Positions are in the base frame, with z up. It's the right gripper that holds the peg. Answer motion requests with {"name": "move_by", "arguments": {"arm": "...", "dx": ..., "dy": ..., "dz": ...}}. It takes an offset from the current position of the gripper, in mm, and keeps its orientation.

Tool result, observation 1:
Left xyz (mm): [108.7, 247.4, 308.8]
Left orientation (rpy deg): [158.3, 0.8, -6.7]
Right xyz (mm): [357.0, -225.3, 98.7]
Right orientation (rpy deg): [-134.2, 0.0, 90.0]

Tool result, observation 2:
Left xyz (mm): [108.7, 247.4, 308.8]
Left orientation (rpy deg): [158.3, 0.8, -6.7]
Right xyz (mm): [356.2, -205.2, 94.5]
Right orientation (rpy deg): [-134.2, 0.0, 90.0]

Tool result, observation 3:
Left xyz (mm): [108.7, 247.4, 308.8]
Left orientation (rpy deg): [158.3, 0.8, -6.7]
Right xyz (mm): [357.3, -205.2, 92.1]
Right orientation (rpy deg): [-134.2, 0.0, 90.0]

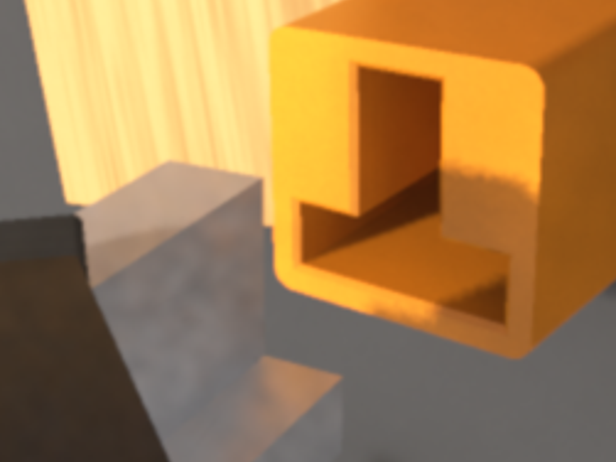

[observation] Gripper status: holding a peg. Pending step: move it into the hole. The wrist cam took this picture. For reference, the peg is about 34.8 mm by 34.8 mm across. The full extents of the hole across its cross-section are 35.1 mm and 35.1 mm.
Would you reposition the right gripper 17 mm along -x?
{"name": "move_by", "arguments": {"arm": "right", "dx": -17.0, "dy": 0.0, "dz": 0.0}}
